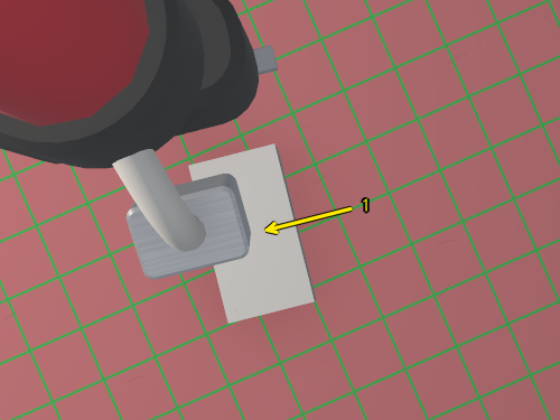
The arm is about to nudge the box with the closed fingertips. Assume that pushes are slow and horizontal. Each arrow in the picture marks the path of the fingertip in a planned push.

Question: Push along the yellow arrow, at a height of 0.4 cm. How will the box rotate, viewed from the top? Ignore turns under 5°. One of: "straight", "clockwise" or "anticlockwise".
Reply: straight
